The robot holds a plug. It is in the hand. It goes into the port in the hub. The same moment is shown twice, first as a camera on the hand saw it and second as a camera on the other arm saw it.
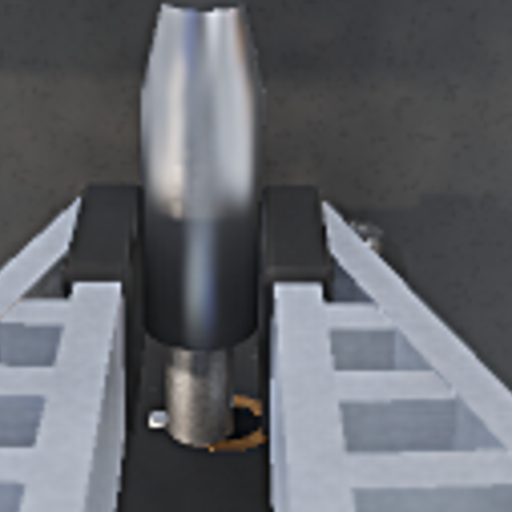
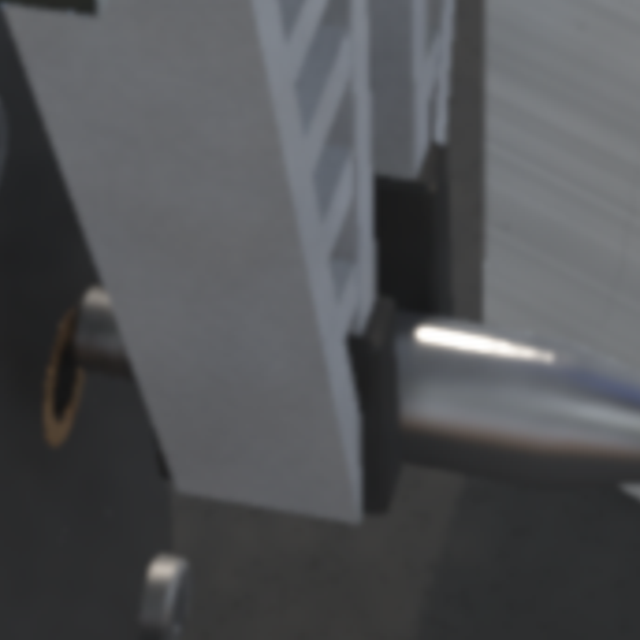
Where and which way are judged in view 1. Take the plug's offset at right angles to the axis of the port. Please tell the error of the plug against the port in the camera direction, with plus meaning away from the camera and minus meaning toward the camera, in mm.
-2.3 mm
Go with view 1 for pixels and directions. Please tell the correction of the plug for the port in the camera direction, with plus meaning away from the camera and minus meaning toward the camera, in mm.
+2.3 mm
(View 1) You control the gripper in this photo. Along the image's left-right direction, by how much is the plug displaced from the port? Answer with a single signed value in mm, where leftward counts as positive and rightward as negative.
+2.3 mm
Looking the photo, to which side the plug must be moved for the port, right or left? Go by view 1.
Right
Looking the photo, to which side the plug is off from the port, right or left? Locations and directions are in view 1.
Left
